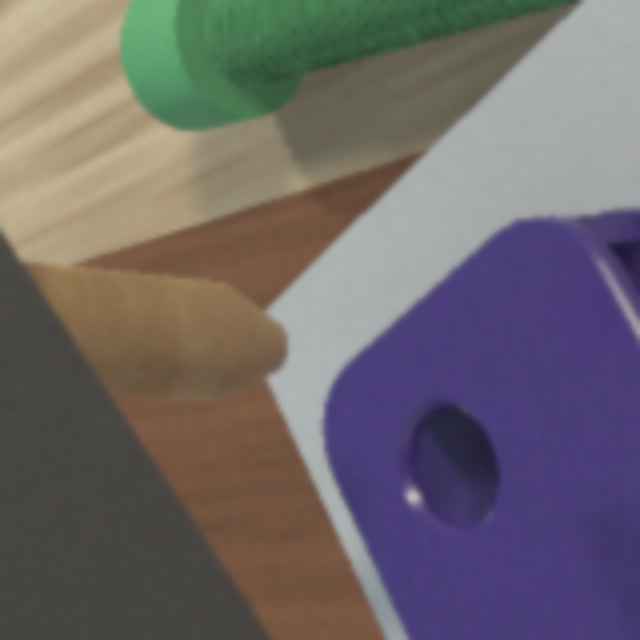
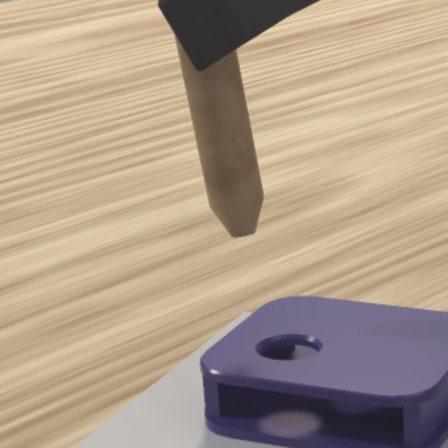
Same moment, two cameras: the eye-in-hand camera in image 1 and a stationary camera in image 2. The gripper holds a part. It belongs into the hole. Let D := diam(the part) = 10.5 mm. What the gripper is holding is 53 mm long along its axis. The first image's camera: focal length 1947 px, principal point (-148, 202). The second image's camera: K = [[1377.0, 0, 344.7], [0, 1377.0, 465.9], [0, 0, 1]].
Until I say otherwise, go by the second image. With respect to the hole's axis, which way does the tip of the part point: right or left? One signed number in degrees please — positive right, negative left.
7
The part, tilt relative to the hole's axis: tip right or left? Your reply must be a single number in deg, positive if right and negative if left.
7
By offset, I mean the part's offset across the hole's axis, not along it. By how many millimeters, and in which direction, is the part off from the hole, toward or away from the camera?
10.9 mm away from the camera
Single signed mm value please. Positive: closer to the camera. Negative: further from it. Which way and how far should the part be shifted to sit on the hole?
10.9
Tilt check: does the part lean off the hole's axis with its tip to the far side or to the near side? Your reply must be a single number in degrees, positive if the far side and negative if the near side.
-7
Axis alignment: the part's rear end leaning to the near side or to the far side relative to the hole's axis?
Far side
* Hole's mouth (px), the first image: (447, 467)
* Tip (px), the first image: (272, 347)
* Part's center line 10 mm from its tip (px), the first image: (177, 338)
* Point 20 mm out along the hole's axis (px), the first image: (277, 497)
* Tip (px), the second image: (243, 234)
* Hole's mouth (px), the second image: (288, 346)
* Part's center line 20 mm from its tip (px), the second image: (222, 128)
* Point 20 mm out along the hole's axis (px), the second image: (283, 245)
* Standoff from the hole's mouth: 19.0 mm
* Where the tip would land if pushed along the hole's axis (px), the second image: (249, 327)
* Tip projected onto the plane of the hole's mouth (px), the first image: (433, 326)
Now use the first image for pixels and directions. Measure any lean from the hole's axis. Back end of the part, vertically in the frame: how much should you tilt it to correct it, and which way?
10°, down
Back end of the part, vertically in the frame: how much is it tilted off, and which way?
10°, up
